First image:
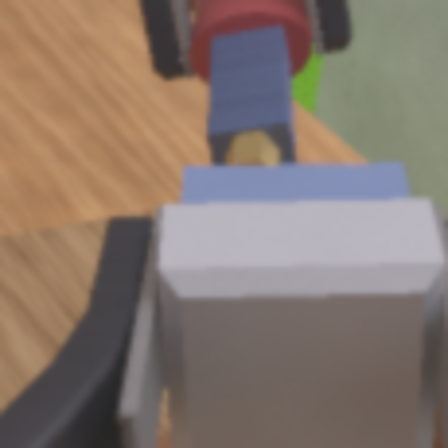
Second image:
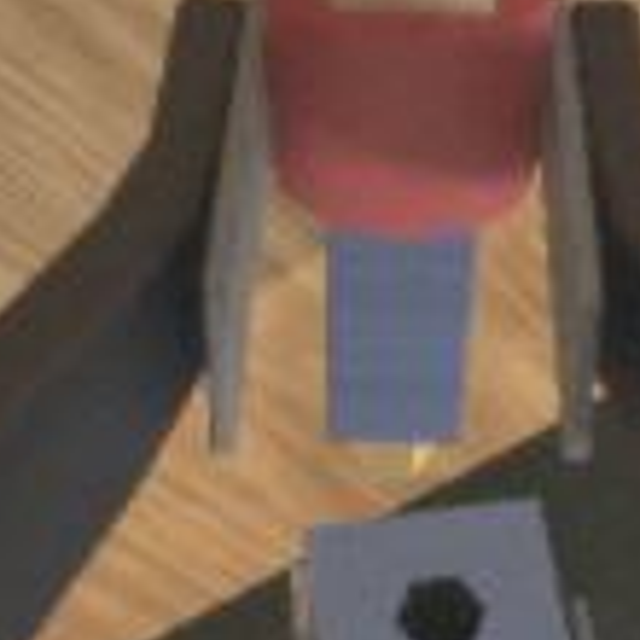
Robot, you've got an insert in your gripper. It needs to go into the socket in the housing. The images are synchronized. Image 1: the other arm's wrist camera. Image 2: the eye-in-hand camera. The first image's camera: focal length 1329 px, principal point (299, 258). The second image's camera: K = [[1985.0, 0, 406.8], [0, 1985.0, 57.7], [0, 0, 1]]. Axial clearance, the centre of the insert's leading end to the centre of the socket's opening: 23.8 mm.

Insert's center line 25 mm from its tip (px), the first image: (251, 95)
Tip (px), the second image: (392, 450)
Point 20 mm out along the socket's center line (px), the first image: (287, 165)

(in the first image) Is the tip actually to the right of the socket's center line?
No
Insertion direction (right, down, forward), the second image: [-0.02, 0.66, 0.75]
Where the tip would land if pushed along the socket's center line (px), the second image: (389, 579)

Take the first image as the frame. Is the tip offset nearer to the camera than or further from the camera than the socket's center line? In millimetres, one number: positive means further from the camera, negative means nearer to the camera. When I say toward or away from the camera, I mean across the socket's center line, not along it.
4
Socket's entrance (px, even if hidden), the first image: (293, 251)
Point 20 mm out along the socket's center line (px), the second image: (447, 510)
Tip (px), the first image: (252, 181)
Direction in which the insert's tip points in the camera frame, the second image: [-0.03, 0.66, 0.75]
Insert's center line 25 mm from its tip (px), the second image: (399, 283)
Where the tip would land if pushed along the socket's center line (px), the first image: (255, 284)
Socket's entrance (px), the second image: (440, 615)
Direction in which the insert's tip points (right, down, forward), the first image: [0.04, 0.54, -0.84]
